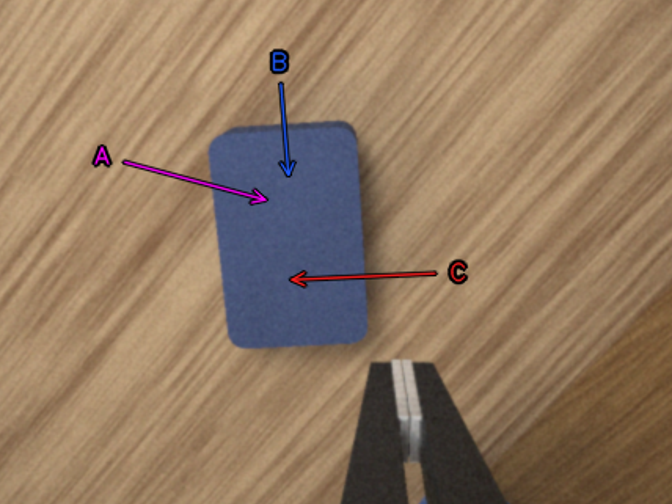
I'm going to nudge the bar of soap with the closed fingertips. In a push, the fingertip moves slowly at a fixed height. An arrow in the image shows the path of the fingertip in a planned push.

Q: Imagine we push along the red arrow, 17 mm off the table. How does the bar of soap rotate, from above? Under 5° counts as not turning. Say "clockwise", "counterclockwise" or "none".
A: clockwise
